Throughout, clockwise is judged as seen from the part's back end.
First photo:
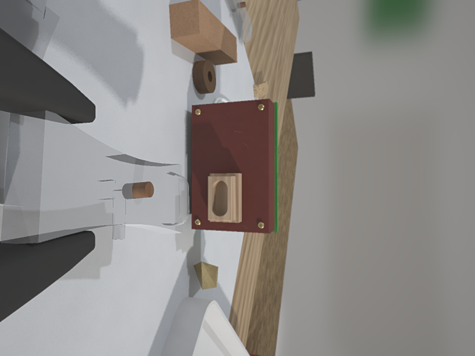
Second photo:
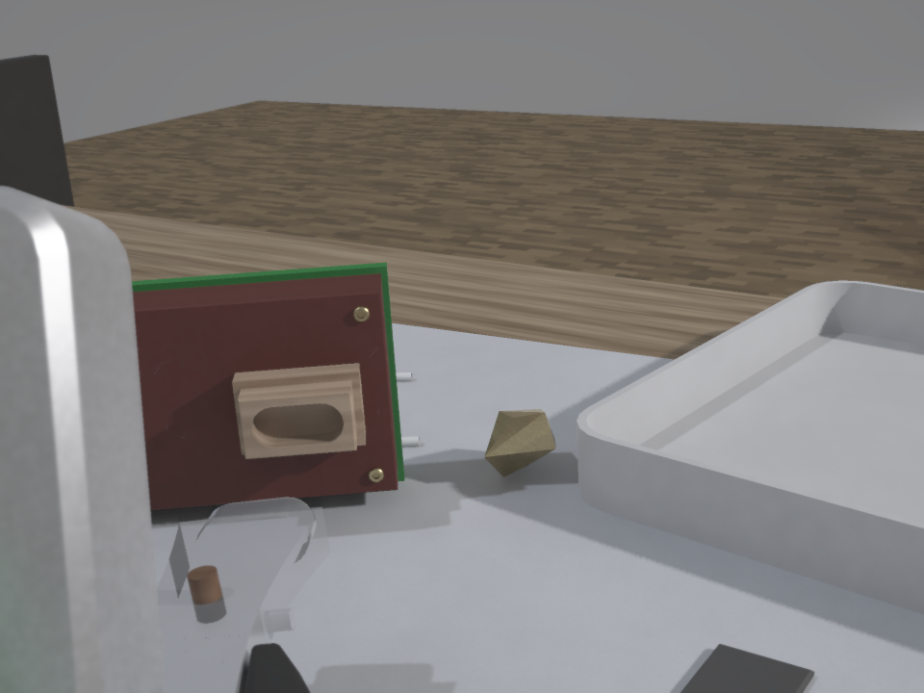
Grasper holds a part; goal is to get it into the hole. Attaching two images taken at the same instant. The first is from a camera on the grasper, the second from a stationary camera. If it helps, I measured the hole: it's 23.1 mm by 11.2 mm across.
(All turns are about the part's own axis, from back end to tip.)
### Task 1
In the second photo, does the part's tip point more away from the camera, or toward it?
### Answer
Away
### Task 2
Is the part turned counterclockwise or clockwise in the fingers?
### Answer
Counterclockwise
